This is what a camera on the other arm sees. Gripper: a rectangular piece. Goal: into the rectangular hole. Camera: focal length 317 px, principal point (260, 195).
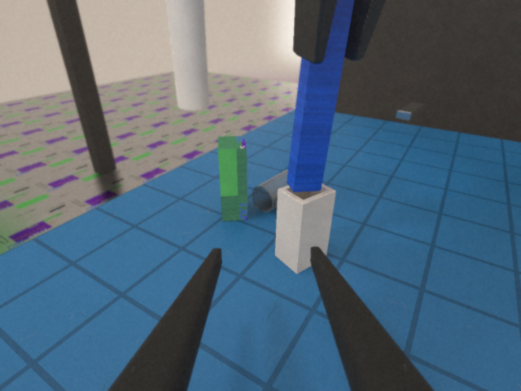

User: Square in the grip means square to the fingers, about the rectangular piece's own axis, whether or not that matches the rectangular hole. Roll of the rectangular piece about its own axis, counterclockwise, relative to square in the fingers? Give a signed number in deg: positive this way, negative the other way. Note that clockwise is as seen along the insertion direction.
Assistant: -18
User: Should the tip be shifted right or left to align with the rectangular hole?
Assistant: Right
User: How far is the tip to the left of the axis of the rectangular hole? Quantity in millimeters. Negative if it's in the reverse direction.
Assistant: +2.0
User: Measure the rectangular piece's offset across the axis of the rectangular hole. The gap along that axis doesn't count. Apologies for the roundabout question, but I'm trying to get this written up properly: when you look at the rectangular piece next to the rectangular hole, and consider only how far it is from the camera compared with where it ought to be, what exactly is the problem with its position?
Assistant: It's too close to the camera
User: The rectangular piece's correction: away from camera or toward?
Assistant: Away from the camera.
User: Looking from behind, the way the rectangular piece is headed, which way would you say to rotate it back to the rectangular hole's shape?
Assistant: Counterclockwise.
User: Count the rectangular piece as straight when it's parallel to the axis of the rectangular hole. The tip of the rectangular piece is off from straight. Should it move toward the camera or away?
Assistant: away
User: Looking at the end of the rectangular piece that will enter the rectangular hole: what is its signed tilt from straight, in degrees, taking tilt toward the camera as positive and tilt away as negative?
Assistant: 3°
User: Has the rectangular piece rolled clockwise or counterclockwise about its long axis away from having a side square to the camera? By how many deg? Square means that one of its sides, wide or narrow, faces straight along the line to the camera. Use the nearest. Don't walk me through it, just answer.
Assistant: Counterclockwise, 24 deg
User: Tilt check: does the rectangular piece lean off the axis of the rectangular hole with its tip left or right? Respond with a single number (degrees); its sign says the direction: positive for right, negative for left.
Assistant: -3
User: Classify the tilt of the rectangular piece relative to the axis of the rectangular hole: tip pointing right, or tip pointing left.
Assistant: Left
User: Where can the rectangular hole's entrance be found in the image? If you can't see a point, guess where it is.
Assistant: (306, 189)
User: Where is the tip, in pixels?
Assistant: (303, 187)
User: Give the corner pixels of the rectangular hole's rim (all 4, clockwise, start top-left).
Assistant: (286, 189), (310, 180), (327, 189), (303, 199)
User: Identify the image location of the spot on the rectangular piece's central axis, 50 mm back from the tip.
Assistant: (317, 89)
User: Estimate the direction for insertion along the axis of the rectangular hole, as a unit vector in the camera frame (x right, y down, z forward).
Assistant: [-0.01, 0.87, 0.50]
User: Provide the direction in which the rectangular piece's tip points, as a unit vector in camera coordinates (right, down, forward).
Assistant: [-0.07, 0.88, 0.46]
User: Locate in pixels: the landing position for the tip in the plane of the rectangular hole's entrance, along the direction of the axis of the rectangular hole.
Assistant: (303, 190)
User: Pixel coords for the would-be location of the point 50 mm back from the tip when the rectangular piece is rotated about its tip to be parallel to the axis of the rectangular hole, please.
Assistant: (311, 90)
